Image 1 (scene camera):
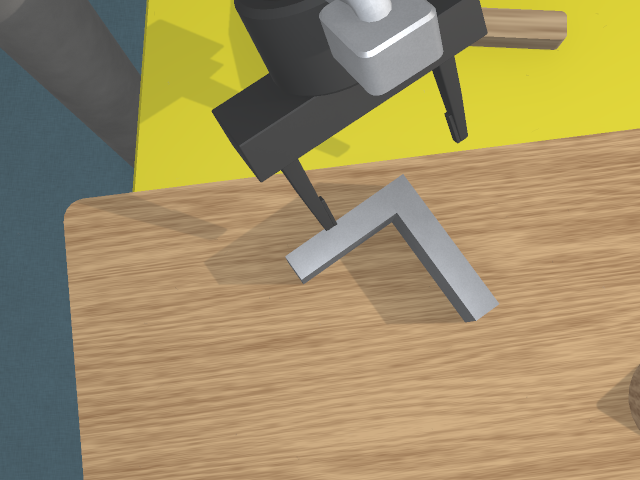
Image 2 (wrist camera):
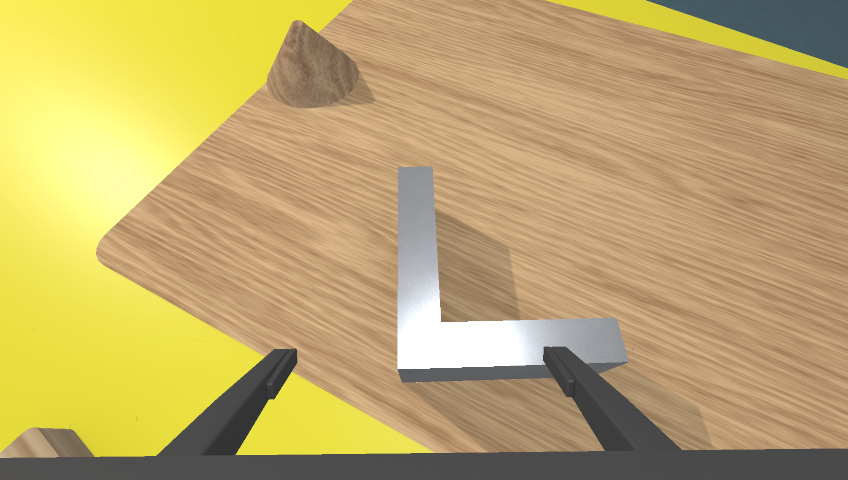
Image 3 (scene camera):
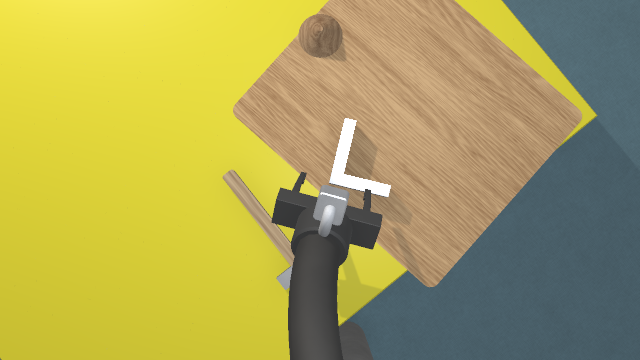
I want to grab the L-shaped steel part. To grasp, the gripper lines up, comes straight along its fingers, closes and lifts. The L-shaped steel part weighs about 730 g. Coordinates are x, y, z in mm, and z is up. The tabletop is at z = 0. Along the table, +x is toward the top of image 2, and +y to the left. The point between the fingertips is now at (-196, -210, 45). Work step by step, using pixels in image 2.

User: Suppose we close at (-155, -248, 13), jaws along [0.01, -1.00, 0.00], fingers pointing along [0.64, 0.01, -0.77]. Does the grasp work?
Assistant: Open fingertips: (413, 280) and (590, 279)
Their height above the table: 13 mm
Way in: a finger hits the L-shaped steel part at (407, 306).
Answer: No.
